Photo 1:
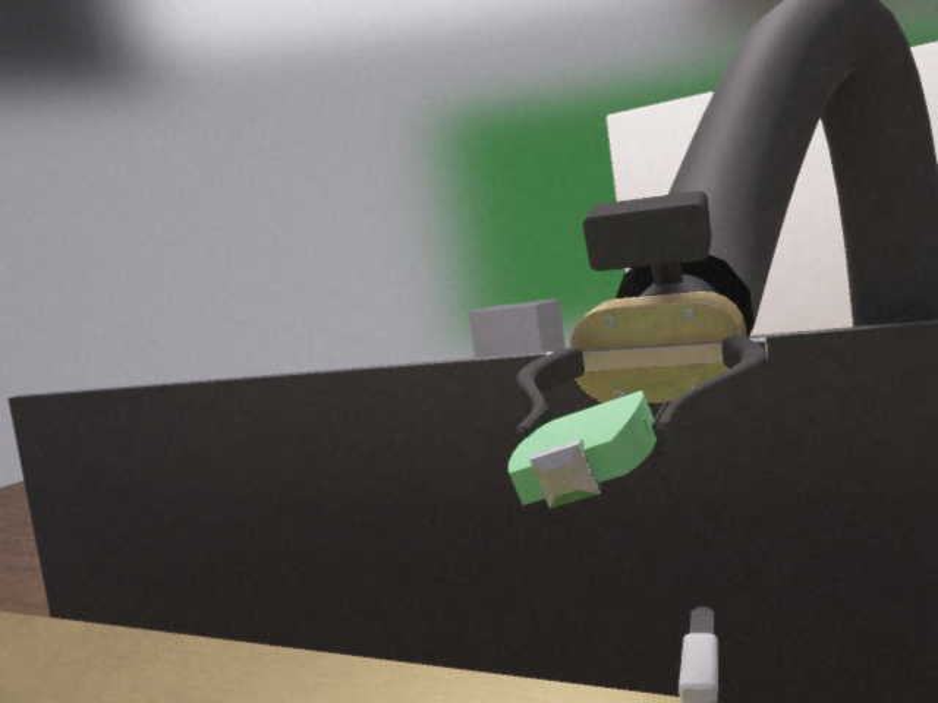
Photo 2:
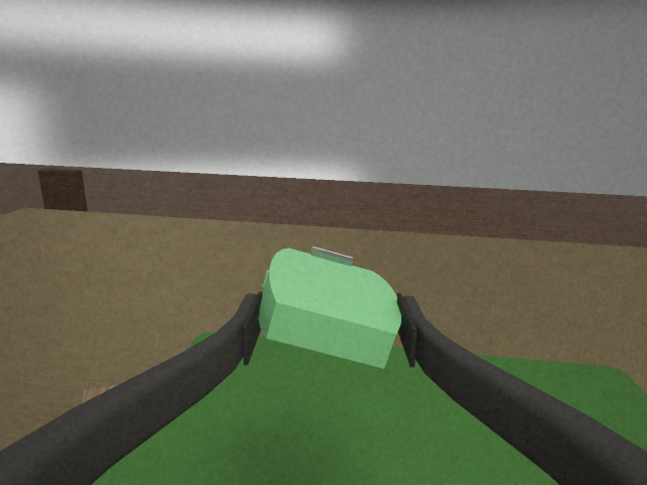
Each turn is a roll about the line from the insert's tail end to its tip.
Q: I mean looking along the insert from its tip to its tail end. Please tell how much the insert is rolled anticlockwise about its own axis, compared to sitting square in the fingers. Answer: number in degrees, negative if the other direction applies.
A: 15.9
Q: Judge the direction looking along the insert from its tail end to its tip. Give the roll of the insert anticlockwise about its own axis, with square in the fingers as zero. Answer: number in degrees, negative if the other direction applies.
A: -15.9
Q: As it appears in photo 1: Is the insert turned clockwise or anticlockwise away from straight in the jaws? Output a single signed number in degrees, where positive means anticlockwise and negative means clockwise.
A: 15.9
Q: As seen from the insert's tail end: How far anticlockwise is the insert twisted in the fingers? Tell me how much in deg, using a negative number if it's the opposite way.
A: -15.9
